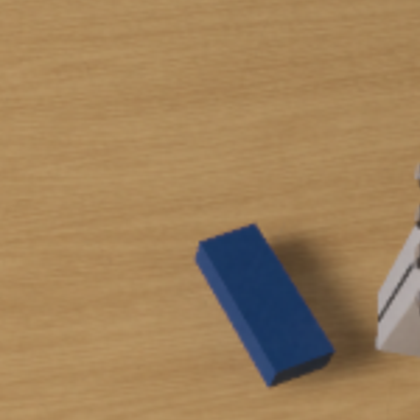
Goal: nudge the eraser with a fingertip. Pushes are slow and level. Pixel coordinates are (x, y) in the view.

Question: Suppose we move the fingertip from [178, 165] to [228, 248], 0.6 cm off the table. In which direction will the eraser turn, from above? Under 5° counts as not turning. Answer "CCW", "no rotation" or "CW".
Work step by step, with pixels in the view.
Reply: In the view, it goes mostly down.
The center of mass is at [261, 303].
The push's line passes through the center of mass.
Pushing down, through the center of mass, slides it with almost no turn.
Answer: no rotation
